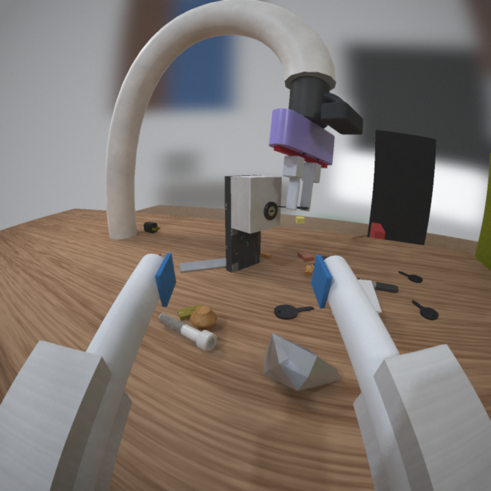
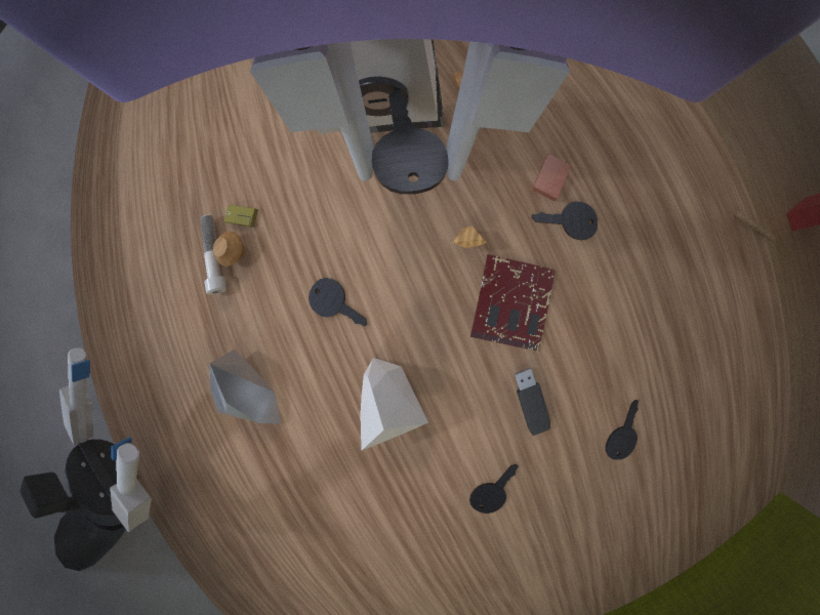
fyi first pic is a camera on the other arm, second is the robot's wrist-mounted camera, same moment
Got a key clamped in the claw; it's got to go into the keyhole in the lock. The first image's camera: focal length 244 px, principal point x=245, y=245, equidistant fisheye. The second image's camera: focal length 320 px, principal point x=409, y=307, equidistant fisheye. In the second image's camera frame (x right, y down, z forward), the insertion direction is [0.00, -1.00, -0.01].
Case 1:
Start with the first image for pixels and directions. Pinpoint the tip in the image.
x=276, y=206
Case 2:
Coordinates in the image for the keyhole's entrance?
x=271, y=211
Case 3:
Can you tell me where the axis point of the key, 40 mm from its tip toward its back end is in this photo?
x=301, y=207
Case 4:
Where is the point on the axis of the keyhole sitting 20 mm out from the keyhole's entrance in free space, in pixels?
x=282, y=213
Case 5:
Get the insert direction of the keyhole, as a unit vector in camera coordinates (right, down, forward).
[-0.67, -0.24, 0.70]
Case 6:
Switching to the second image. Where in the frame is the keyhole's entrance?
x=377, y=100
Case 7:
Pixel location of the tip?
x=397, y=91
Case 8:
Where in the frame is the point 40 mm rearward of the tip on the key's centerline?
x=411, y=169
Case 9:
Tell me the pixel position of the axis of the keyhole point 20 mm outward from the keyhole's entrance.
x=375, y=138
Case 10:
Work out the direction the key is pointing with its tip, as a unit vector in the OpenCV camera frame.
[-0.15, -0.99, 0.09]
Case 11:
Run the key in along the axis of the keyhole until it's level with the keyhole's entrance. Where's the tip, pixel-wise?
x=397, y=90
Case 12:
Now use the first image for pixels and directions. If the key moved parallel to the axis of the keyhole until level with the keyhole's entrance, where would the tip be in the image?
x=276, y=206
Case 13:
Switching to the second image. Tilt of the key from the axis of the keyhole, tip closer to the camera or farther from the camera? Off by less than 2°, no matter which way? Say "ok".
farther
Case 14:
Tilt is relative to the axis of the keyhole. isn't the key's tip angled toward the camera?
no
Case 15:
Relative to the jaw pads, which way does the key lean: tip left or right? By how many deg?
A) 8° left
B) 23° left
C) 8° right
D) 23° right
A
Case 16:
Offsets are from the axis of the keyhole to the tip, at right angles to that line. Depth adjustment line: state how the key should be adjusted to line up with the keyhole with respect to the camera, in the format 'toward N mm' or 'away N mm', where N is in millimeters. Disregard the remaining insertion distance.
away 8 mm
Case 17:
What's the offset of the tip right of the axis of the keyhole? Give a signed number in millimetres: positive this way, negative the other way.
+8
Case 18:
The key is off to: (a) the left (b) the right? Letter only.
b
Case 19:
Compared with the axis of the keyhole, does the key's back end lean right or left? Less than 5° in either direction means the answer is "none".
right
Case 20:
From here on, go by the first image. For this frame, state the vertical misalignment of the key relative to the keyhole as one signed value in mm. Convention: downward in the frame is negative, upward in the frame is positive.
+8 mm
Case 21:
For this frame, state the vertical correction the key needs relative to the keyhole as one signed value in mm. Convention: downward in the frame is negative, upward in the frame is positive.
-8 mm
